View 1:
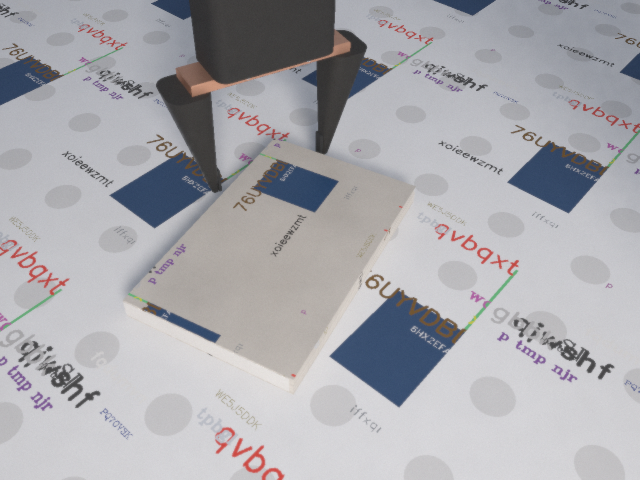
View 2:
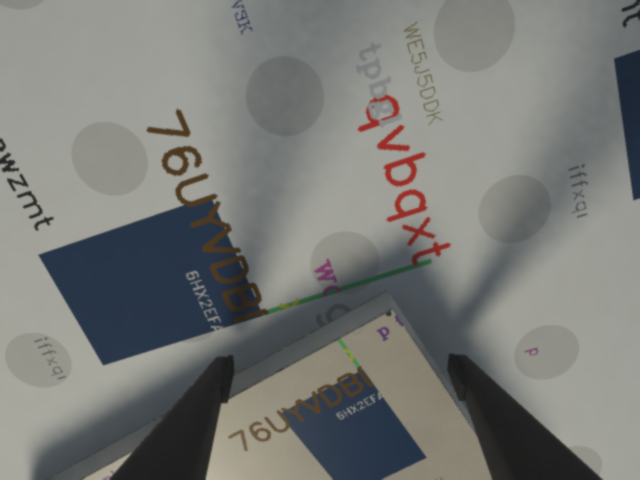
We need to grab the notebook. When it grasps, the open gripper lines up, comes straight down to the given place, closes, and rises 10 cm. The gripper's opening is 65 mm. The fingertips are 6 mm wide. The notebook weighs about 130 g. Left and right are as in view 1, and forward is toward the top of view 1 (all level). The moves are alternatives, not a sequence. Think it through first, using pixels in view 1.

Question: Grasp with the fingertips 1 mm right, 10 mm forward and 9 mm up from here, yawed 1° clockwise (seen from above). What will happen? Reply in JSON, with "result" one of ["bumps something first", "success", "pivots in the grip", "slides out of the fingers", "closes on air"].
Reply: Open fingertips: (221, 163) and (319, 132)
Their height above the table: 16 mm
Way in: clear.
Between the pads: nothing. They close 4 mm short of it.
Answer: {"result": "closes on air"}

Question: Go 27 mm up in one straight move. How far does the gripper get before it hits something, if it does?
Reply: Path of the gripper's tip: (270, 170) to (268, 133)
Height above the table: 7 mm to 34 mm
Nothing is in the way.
Answer: All the way
